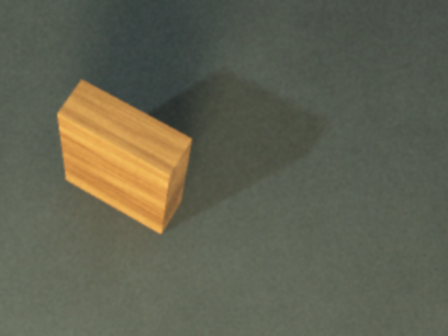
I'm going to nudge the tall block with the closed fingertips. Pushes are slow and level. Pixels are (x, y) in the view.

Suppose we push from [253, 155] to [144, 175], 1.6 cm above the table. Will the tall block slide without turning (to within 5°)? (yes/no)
no
